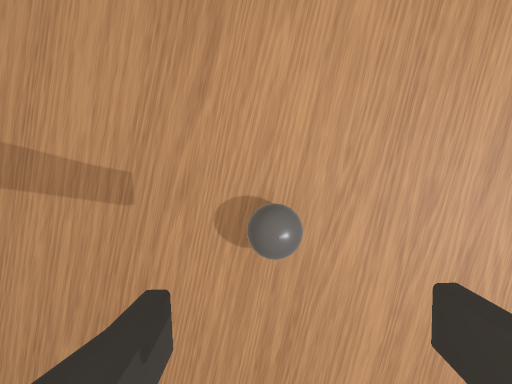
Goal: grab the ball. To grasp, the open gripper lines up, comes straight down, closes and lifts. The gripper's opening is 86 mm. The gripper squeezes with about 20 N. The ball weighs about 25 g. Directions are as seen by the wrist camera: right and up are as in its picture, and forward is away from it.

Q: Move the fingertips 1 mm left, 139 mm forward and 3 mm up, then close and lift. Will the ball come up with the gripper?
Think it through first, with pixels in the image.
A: Open fingertips: (218, 244) and (332, 241)
Their height above the table: 26 mm
Way in: clear.
The fingers overlap it by 17 mm from their tips.
Width at the pads: 41 mm
Once gripped, the pads press on it about 10° from head-on.
Weight: about 25 g
Center of mass: (274, 231), 8 mm horizontally from the middle of where it's gripped
The pads can hold that.
Answer: Yes.

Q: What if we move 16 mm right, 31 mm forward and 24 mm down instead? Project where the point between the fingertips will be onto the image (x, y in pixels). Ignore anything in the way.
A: (328, 347)

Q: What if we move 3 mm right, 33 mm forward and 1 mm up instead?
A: (297, 286)

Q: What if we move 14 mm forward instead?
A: (296, 304)
